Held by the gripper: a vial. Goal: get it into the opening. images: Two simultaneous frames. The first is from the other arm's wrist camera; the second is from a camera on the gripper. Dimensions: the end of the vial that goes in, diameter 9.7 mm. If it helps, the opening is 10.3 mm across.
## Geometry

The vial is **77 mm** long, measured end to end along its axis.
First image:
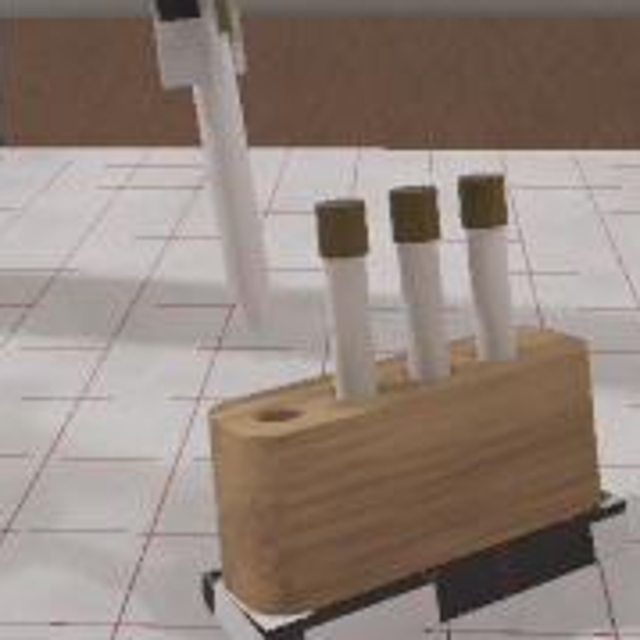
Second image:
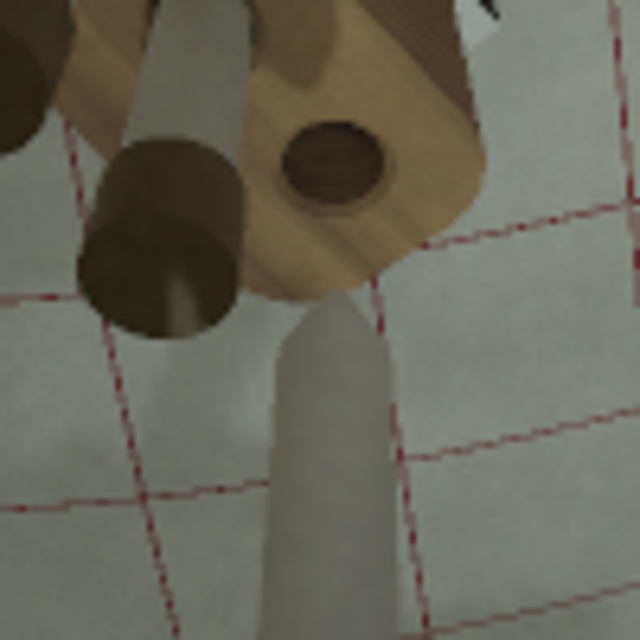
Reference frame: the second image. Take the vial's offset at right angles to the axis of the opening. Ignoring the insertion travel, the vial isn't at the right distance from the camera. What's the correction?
Bring it closer to the camera.
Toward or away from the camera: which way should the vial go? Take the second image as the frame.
Toward the camera
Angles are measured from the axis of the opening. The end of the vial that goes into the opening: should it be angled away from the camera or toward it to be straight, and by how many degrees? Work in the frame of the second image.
Away from the camera, 5°
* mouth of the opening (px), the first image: [280, 412]
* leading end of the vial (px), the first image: [256, 329]
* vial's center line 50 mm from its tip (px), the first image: [218, 106]
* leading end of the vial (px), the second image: [335, 298]
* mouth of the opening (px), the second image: [333, 168]
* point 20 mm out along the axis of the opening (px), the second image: [334, 276]
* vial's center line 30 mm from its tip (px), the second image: [330, 535]
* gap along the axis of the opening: 18.5 mm
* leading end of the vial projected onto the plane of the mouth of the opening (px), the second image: [334, 198]
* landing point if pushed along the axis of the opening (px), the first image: [264, 413]
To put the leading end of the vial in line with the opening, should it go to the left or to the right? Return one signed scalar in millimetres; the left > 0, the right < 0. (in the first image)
-3.5
